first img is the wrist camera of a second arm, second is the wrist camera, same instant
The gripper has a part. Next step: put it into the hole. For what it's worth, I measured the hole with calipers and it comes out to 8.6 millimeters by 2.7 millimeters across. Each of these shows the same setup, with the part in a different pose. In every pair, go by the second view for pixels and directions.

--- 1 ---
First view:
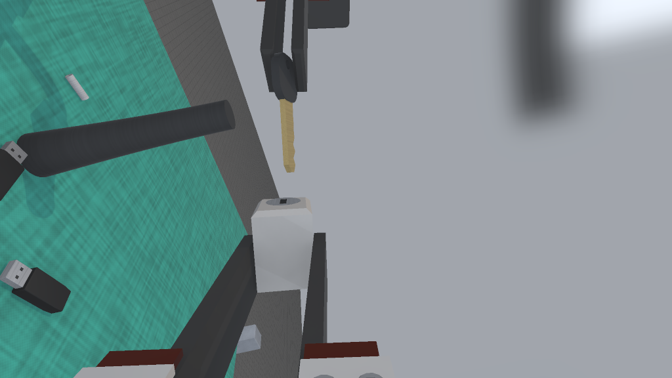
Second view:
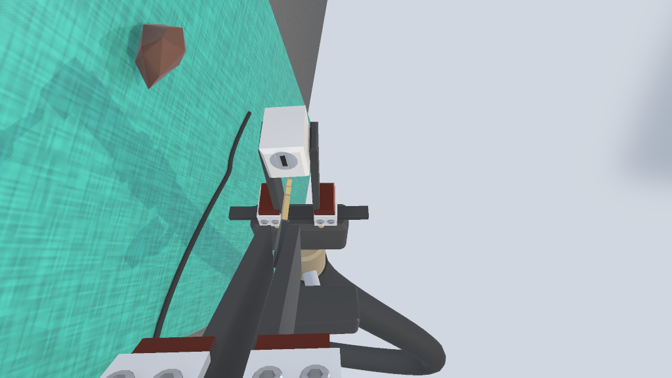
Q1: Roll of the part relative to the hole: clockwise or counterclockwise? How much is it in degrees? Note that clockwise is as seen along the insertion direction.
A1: Clockwise, 20°
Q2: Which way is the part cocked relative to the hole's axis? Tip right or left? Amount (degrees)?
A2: Right, 2°
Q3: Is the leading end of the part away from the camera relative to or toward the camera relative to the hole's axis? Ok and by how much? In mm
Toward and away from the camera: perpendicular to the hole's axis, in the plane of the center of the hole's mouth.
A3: Toward, 1.0 mm
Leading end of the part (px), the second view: [289, 179]
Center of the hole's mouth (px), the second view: [283, 161]
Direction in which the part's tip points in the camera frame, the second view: [0.00, -0.73, 0.68]

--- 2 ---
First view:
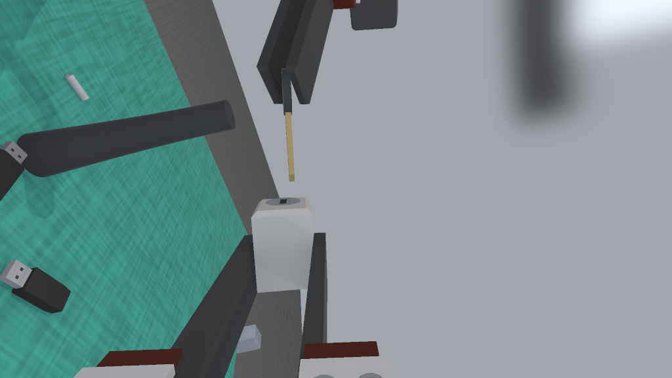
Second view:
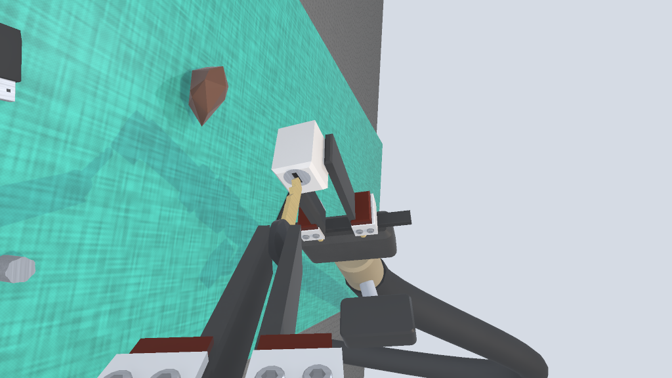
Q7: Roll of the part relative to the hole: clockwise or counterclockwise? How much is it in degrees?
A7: Counterclockwise, 3°
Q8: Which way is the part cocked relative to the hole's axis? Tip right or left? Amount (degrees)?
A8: Right, 4°
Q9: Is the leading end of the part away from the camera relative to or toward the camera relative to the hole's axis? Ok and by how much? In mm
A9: Toward, 7.8 mm
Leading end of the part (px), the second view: [297, 179]
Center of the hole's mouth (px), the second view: [297, 177]
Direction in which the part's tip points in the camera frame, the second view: [0.07, -0.73, 0.68]

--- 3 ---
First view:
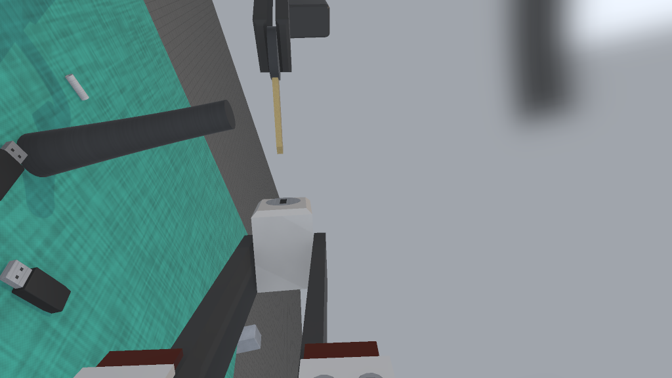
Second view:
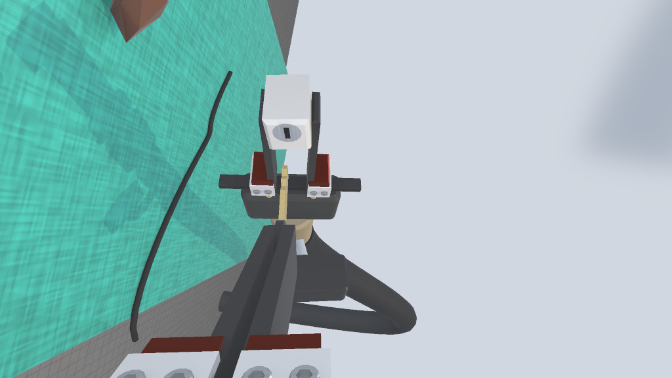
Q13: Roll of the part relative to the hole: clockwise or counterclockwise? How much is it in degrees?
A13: 0°
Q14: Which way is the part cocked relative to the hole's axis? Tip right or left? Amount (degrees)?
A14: 0°
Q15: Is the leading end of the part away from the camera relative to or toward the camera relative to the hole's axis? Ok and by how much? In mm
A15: 0.0 mm
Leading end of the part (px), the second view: [285, 166]
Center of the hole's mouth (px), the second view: [287, 133]
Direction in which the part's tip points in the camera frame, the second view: [-0.03, -0.88, 0.48]
